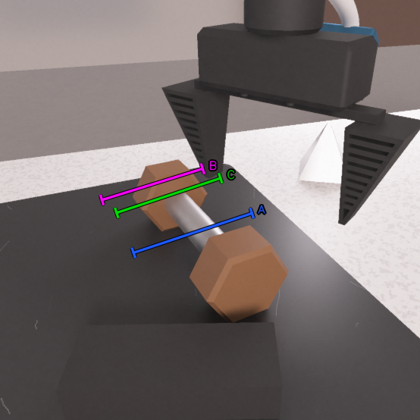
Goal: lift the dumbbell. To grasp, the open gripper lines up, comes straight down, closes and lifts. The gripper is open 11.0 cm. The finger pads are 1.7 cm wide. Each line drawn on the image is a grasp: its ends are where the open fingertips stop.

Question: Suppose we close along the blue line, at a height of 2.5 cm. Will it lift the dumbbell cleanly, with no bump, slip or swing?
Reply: Yes.
